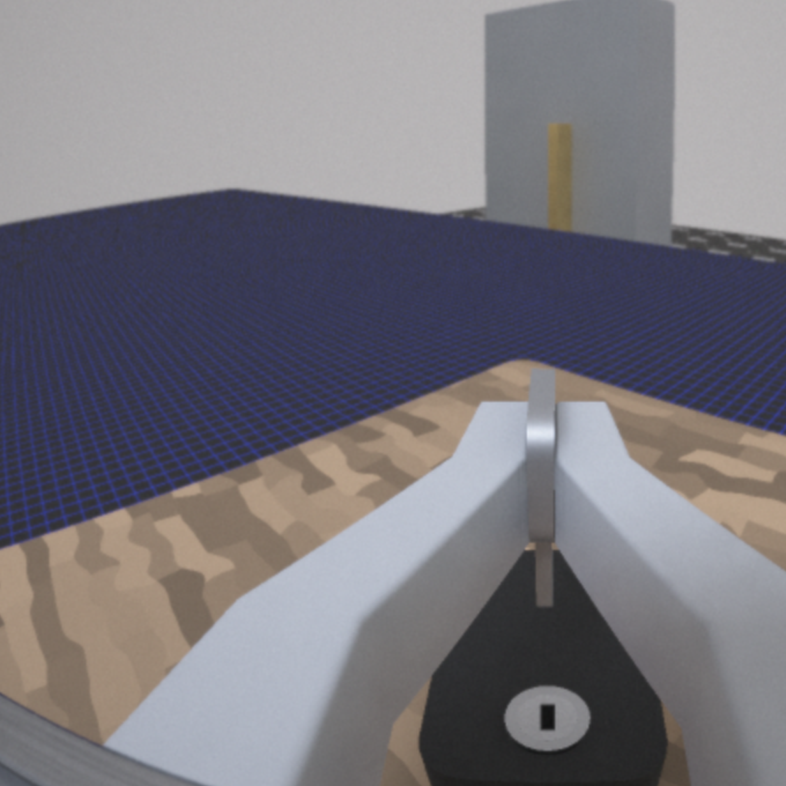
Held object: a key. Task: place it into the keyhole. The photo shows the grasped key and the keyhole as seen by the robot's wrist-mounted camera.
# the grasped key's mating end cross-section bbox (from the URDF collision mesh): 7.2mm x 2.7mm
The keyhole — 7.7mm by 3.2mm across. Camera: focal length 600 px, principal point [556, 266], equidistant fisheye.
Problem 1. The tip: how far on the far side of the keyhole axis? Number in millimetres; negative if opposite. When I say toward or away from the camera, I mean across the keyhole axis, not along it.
0.1
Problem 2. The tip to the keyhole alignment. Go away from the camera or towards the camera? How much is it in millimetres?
0.1 mm towards
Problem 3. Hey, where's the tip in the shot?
[544, 602]
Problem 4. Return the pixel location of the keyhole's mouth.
[547, 717]
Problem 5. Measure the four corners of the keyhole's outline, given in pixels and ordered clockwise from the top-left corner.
[540, 703], [554, 703], [554, 730], [539, 730]
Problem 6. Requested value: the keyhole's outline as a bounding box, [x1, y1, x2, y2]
[539, 703, 554, 730]
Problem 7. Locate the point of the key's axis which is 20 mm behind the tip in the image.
[543, 518]
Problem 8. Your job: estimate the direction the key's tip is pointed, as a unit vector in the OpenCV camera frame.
[0.00, 0.97, 0.23]
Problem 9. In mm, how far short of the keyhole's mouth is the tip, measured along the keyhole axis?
38.6 mm
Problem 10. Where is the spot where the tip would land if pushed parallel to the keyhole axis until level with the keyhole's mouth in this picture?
[546, 716]
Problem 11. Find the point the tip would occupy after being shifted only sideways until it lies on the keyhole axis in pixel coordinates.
[545, 603]
